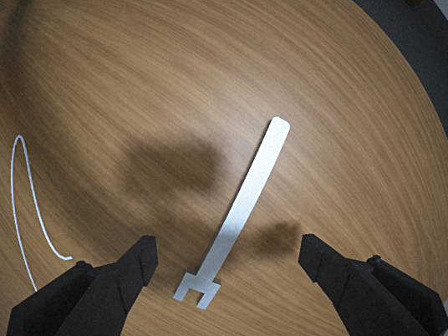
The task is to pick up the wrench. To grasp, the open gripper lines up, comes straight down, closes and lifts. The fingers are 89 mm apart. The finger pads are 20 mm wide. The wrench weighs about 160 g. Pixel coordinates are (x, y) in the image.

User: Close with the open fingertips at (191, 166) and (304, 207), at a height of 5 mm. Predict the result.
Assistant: It's held firmly, and lifts cleanly.
